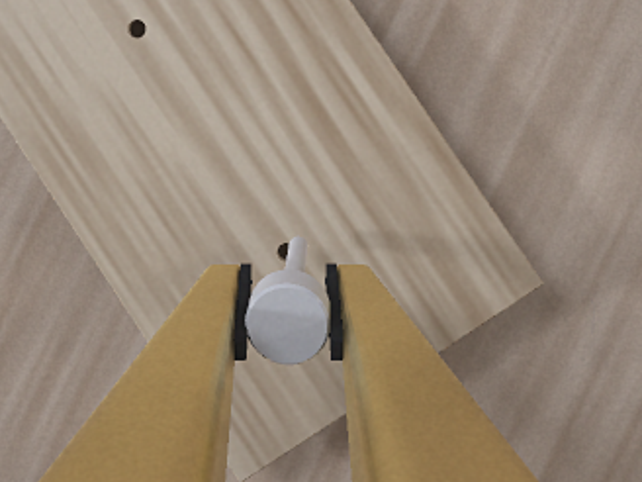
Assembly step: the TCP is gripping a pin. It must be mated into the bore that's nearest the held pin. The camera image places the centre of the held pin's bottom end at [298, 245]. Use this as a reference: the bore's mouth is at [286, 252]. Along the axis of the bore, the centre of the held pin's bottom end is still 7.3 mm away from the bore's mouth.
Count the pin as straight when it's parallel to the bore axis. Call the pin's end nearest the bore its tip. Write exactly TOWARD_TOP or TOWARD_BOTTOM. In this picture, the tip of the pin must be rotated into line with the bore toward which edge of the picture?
TOWARD_BOTTOM
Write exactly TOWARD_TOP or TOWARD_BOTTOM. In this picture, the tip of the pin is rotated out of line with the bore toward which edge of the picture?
TOWARD_TOP
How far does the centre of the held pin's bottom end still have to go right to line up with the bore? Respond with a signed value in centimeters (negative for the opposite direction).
-0.30
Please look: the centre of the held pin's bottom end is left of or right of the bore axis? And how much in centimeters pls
0.30 cm right
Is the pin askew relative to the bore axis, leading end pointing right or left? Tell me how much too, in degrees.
1° right
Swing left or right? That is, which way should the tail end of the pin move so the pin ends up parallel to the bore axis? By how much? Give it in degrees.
1° right
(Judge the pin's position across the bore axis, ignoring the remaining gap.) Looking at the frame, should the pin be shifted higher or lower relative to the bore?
Lower
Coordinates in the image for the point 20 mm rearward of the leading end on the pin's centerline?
[292, 285]
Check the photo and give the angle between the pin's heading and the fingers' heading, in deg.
14
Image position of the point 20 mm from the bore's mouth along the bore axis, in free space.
[280, 280]
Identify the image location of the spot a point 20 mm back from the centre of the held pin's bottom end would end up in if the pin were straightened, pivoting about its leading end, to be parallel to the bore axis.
[294, 273]
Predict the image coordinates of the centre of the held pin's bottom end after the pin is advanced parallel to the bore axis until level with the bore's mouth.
[299, 236]
